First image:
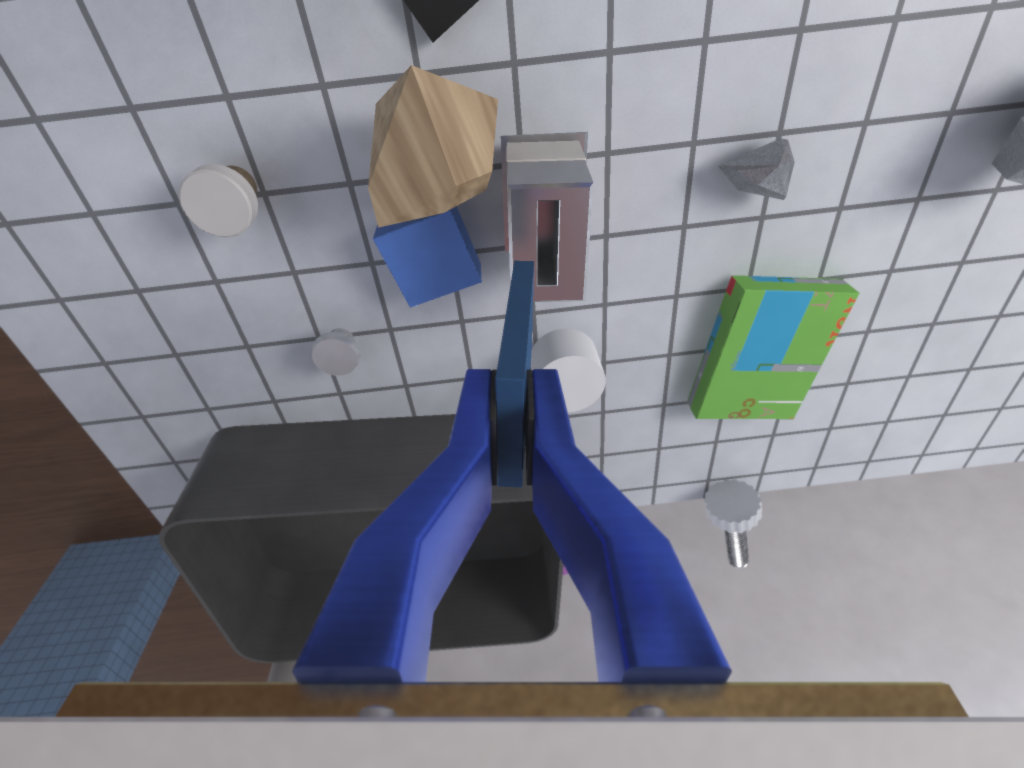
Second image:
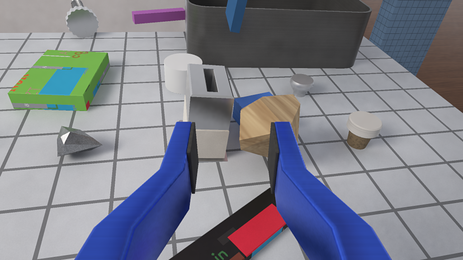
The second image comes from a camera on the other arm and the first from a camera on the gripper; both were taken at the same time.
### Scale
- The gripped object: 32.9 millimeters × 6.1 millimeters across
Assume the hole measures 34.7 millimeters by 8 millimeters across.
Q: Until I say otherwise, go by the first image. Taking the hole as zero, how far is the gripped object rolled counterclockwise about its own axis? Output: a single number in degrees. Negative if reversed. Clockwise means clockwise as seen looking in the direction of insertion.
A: -2

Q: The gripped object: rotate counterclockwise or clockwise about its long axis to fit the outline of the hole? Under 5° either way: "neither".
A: neither

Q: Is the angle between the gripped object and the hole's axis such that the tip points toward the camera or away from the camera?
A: Away

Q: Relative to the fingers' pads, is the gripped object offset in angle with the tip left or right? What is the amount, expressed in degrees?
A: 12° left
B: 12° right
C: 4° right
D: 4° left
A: C

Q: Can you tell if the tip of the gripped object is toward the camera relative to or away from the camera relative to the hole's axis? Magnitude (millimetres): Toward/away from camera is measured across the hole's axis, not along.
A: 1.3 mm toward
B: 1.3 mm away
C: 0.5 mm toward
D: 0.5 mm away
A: B

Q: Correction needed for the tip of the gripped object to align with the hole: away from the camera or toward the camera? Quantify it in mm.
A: 1.3 mm toward

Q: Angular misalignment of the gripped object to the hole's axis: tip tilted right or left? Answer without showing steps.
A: Right

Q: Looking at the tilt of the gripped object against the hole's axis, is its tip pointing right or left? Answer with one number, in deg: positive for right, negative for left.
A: 4

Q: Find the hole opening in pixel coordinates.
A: [547, 245]

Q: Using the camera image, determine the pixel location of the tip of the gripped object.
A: [523, 308]

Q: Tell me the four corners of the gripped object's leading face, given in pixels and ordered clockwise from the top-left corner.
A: [514, 260], [534, 260], [531, 351], [513, 350]

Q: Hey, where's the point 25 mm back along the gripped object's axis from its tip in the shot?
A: [519, 348]

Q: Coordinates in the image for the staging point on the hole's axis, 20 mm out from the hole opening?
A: [550, 267]

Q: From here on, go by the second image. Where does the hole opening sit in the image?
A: [210, 79]

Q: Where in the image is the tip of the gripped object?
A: [231, 22]

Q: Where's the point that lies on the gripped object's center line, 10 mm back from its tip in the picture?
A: [235, 8]

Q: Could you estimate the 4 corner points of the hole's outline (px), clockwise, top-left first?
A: [203, 68], [213, 69], [218, 91], [207, 91]

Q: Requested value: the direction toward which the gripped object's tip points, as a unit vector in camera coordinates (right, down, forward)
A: [-0.22, 0.75, 0.62]

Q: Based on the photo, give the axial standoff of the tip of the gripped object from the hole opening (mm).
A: 44.8

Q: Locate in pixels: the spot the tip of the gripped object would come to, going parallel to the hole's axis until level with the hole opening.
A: [223, 79]

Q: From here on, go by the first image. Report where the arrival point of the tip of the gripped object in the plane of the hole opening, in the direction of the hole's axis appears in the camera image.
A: [521, 251]
